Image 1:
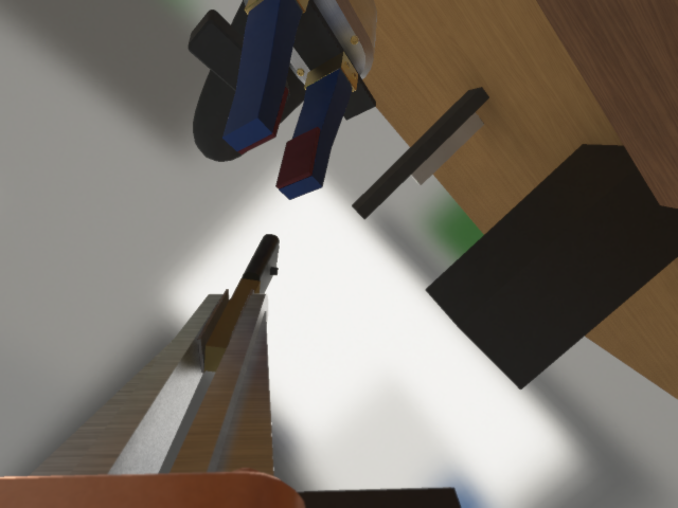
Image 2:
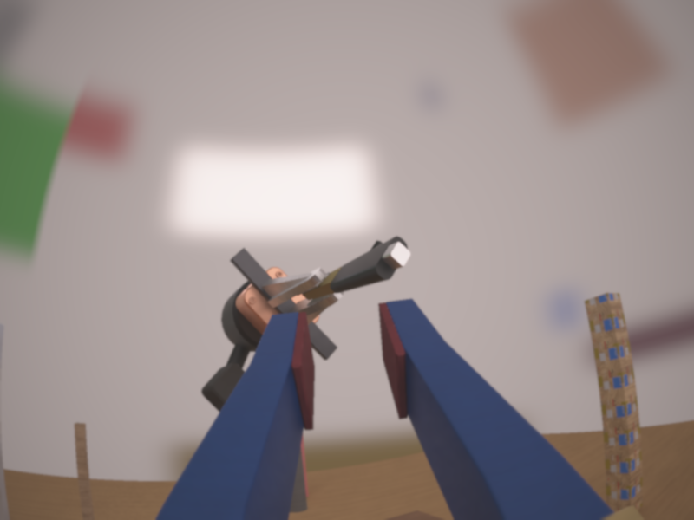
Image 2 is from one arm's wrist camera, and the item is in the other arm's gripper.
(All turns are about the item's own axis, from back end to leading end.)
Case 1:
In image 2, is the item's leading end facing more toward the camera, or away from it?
Toward

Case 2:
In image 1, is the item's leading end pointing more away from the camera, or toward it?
Away

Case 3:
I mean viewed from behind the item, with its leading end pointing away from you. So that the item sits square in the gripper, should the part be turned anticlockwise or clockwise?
Anticlockwise

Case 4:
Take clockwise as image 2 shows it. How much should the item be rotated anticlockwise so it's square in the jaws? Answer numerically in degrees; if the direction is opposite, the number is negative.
-8.0

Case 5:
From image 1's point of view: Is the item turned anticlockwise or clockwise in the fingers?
Clockwise
